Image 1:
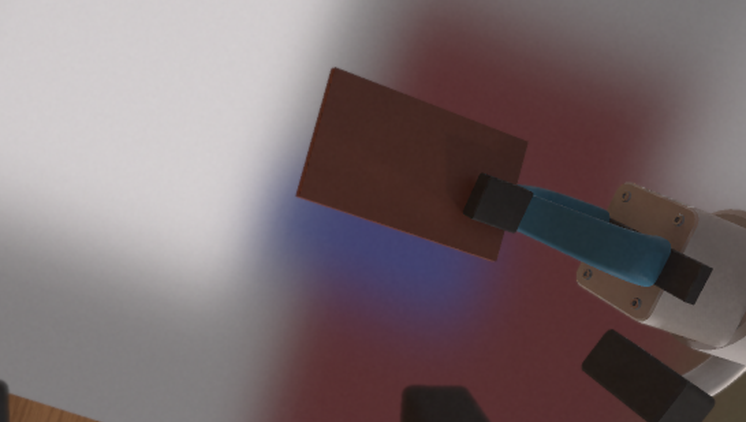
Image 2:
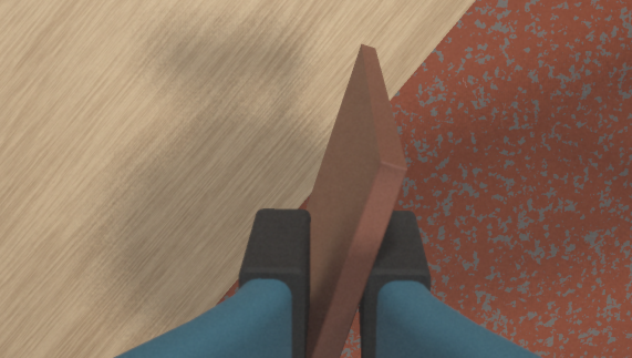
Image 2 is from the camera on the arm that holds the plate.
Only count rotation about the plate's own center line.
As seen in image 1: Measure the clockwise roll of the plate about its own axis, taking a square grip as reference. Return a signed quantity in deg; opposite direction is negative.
-17
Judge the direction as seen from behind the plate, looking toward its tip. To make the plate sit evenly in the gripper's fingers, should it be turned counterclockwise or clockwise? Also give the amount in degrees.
counterclockwise, 17°
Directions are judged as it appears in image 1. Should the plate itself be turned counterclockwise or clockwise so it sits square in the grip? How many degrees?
clockwise, 17°
